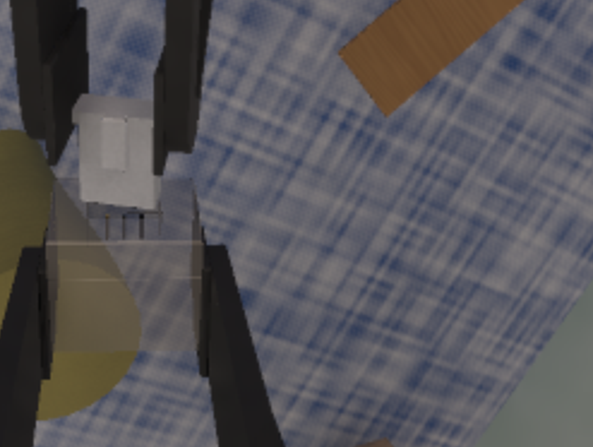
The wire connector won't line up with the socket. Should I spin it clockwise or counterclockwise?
Spin it 13° counterclockwise.
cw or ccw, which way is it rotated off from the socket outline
cw
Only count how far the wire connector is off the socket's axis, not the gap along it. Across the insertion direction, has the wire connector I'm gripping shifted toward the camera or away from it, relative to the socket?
It has shifted toward the camera.
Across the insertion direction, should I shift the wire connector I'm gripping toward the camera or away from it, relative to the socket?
I should shift it away from the camera.
